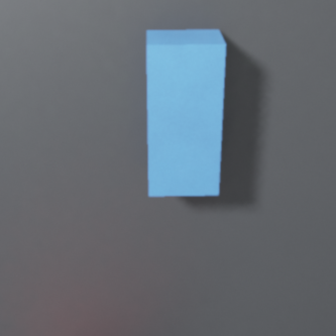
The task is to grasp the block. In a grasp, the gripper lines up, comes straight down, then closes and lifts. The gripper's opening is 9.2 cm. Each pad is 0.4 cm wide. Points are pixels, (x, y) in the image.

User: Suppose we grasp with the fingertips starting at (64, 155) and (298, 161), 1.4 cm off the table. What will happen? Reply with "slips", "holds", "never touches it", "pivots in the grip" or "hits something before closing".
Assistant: holds
